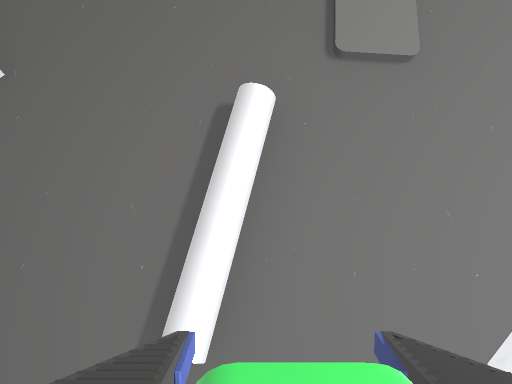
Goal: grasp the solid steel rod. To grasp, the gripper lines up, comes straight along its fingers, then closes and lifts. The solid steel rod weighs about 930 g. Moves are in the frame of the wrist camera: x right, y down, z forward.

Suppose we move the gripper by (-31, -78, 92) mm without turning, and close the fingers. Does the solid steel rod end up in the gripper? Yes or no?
No
